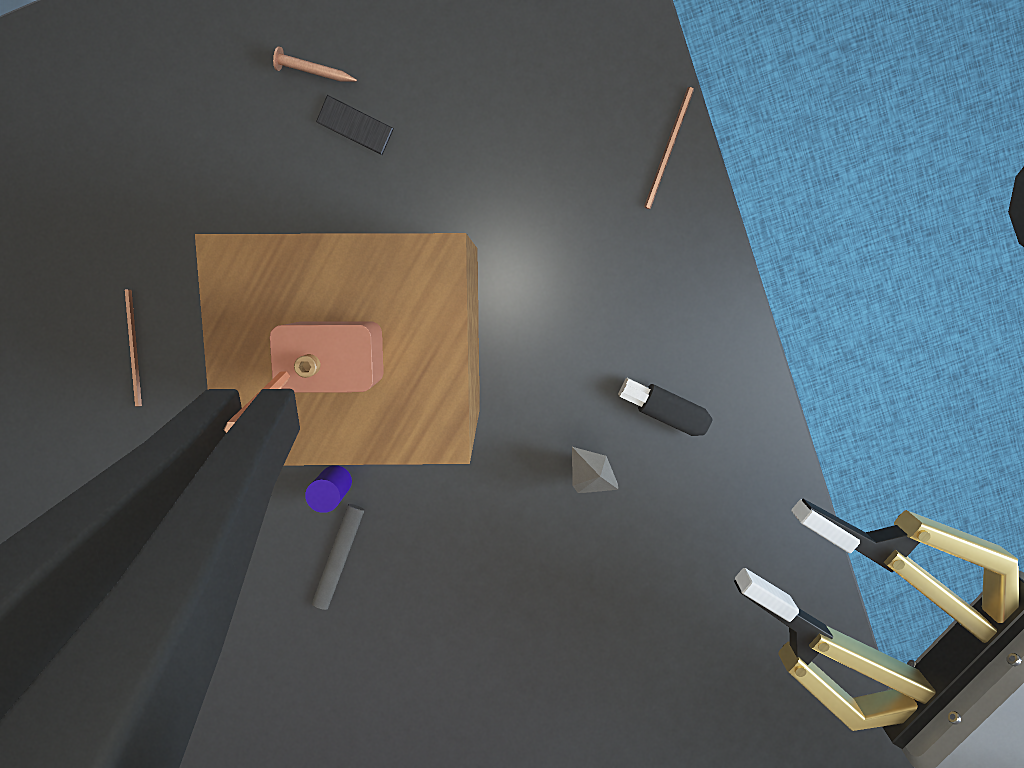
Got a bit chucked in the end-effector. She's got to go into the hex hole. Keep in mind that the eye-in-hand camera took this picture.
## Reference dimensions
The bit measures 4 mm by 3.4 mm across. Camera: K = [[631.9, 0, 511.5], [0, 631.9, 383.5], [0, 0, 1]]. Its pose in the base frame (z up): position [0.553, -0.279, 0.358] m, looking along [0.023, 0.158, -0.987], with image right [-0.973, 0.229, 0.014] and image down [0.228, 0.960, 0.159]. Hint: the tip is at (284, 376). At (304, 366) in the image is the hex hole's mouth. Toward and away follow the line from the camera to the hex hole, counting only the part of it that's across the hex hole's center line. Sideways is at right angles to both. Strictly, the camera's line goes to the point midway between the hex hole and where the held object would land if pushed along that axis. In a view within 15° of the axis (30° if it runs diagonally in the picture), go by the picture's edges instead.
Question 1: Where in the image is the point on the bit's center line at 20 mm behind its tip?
(272, 387)

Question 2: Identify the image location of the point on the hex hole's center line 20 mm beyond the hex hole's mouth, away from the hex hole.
(286, 374)

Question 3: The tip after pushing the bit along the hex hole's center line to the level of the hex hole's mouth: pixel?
(304, 367)

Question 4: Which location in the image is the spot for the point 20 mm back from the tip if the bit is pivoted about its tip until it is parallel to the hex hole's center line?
(261, 386)

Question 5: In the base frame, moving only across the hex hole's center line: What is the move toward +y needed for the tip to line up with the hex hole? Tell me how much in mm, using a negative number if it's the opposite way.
-0.2

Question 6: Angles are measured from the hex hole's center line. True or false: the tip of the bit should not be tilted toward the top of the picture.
True

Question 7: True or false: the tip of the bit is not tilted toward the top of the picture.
False

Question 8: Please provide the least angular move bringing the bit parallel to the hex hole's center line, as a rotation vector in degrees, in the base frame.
[4, 9, 0]

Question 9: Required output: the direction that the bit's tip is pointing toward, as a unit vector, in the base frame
[0.15, -0.07, -0.99]

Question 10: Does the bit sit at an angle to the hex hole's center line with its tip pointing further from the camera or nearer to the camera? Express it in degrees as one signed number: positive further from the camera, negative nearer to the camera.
+8

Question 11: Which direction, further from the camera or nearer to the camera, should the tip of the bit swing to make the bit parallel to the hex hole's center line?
nearer

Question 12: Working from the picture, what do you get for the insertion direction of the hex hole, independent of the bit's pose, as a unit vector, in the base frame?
[0.00, 0.00, -1.00]
